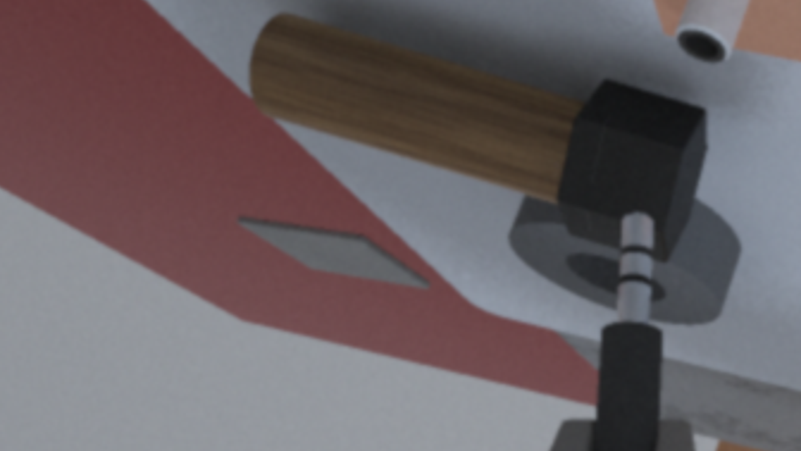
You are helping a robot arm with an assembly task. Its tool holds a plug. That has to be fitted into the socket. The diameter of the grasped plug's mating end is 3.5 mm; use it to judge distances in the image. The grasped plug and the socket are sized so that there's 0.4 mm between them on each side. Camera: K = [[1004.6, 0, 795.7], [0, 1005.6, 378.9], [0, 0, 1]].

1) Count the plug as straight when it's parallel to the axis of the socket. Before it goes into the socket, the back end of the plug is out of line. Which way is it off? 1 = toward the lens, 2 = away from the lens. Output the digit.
1
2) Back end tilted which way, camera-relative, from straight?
Toward the camera.
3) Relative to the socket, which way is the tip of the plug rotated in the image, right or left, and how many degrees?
Left, 15 degrees
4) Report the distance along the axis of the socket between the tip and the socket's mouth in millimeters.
24 mm
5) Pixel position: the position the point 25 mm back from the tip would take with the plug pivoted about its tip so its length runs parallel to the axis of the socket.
(563, 421)
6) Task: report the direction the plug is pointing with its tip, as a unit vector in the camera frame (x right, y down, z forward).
[0.00, -0.95, 0.31]
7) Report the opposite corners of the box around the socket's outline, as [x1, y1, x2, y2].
[685, 34, 718, 57]
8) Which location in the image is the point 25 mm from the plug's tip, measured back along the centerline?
(627, 429)
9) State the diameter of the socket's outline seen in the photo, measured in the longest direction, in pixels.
36 px
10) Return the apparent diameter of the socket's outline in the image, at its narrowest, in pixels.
19 px
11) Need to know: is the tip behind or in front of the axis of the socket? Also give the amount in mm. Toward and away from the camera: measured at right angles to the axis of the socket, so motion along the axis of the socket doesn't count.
0 mm
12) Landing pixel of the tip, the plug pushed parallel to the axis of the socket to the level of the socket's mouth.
(701, 45)
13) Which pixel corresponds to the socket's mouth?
(701, 46)
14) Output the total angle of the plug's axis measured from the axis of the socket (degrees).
16 deg
